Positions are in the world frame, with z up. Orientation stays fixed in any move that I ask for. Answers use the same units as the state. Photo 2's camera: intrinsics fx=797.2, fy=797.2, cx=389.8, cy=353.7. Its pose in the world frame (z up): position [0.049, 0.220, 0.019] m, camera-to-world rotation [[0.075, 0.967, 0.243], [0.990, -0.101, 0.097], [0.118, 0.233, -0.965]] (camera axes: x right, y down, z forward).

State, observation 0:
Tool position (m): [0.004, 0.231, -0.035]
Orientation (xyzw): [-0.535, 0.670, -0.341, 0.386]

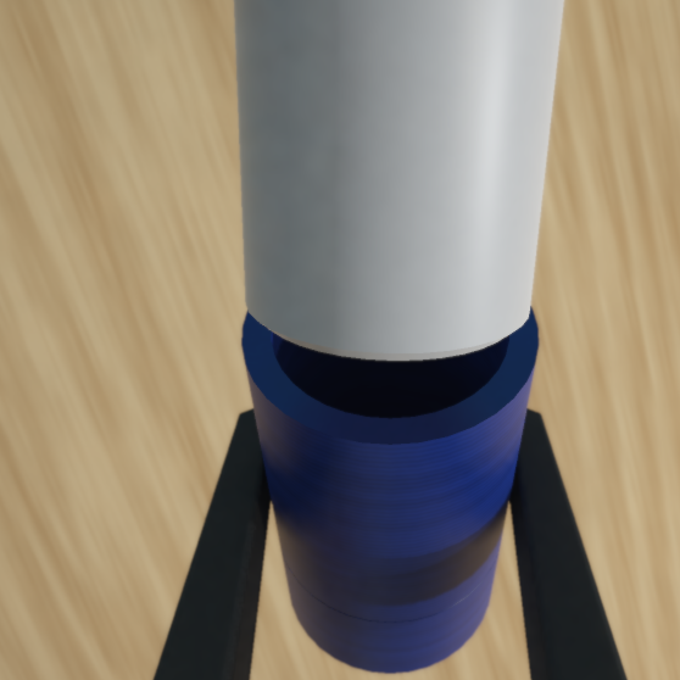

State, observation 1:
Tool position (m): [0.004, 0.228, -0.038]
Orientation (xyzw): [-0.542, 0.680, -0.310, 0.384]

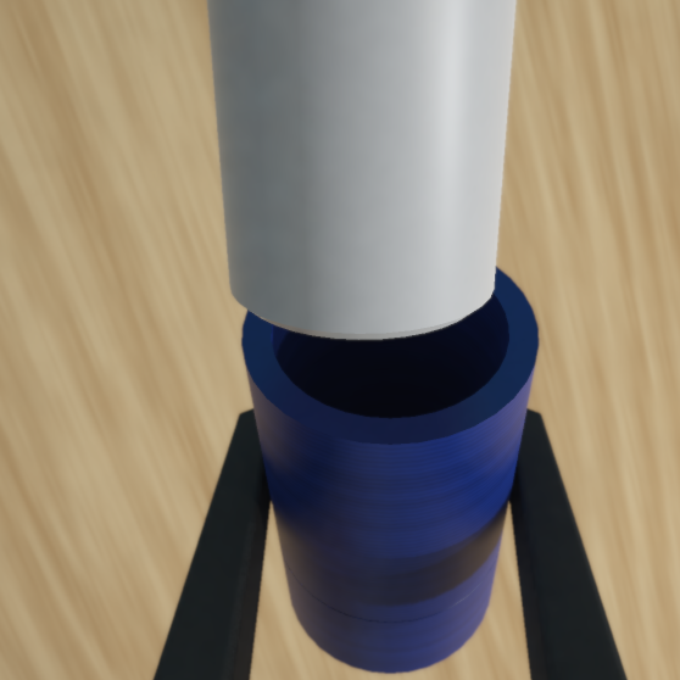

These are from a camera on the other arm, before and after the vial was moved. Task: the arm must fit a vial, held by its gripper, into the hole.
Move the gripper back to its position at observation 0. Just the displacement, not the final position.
[0.000, 0.003, 0.003]
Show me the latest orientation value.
[-0.542, 0.680, -0.310, 0.384]
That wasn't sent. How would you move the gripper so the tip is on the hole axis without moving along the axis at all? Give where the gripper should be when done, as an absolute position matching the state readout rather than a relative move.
[0.001, 0.231, -0.042]
